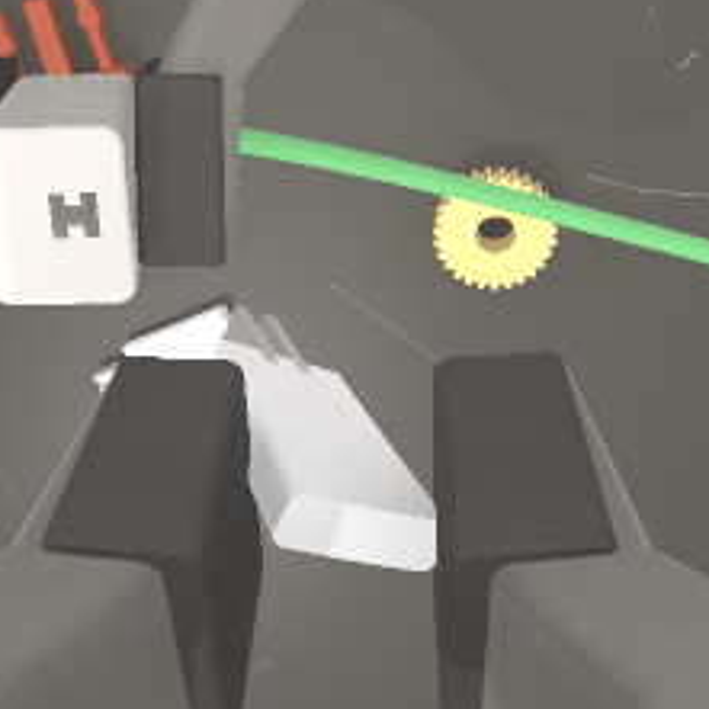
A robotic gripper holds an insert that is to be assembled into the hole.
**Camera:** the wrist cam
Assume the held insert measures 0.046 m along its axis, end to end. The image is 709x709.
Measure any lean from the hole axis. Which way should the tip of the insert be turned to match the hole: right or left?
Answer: Right

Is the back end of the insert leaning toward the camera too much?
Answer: Yes

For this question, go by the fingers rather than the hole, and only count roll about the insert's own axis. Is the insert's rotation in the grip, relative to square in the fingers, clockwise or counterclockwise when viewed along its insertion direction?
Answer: Clockwise

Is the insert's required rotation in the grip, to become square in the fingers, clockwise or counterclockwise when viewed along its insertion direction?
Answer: Counterclockwise

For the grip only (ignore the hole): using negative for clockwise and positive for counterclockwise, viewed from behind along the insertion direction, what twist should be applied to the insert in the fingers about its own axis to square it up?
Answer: 26°

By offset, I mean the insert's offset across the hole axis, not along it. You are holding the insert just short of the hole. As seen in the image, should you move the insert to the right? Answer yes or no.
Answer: No

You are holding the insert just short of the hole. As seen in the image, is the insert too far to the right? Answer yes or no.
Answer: Yes

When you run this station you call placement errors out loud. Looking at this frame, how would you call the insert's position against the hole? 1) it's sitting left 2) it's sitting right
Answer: 2

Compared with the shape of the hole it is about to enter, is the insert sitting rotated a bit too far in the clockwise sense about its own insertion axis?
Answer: Yes

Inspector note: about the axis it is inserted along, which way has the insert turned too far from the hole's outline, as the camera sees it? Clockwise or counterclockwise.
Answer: clockwise

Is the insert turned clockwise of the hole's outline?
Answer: Yes.

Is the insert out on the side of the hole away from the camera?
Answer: Yes
